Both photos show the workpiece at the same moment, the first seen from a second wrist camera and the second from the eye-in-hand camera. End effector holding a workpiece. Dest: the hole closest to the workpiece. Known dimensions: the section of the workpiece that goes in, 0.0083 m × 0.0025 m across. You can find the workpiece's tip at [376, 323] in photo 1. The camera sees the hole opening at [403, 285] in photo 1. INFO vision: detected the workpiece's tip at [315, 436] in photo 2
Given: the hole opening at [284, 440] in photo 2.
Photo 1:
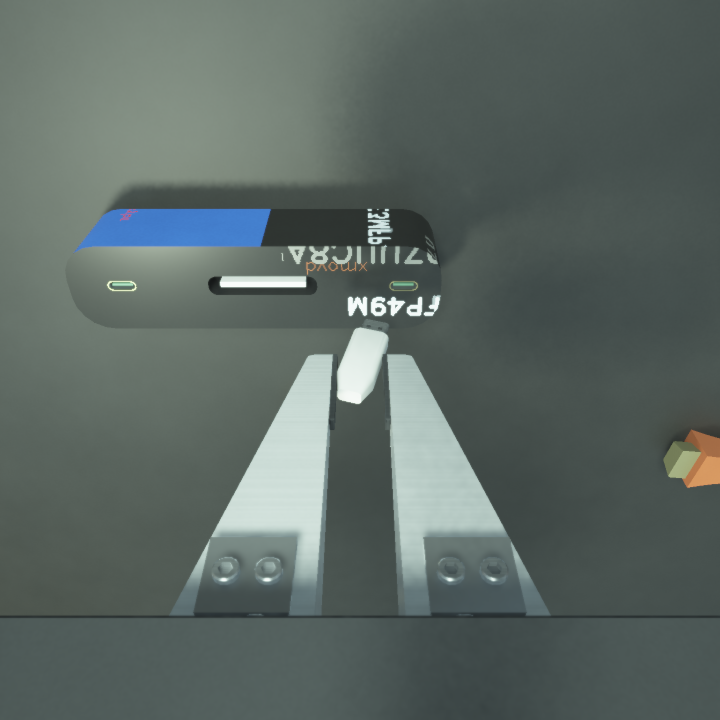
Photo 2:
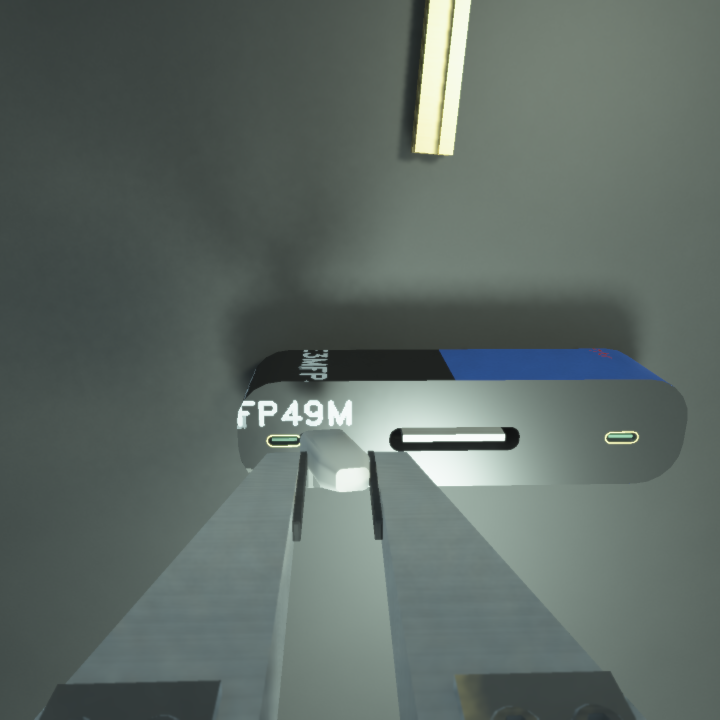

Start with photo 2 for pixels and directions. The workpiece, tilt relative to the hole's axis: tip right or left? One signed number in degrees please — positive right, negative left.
-14

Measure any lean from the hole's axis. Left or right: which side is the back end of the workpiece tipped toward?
Right

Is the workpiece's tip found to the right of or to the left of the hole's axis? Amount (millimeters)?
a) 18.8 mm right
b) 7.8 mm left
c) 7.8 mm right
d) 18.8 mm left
c

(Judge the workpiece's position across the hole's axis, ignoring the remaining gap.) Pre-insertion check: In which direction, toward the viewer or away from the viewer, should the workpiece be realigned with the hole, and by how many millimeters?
Away from the viewer, 7.9 mm

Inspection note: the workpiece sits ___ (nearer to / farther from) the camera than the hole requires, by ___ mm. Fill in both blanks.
Nearer to, 7.9 mm

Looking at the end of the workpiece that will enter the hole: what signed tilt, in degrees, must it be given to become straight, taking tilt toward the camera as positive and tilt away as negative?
10°
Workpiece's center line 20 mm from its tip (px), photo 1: [360, 367]
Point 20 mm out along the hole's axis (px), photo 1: [407, 319]
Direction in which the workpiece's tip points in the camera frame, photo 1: [0.26, -0.69, 0.68]
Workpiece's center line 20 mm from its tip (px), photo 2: [336, 461]
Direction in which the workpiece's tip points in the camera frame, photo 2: [-0.30, -0.15, 0.94]
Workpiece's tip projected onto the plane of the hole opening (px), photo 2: [316, 417]
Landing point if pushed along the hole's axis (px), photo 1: [376, 303]

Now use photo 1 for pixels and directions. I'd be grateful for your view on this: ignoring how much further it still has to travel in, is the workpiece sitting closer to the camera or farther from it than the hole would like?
farther
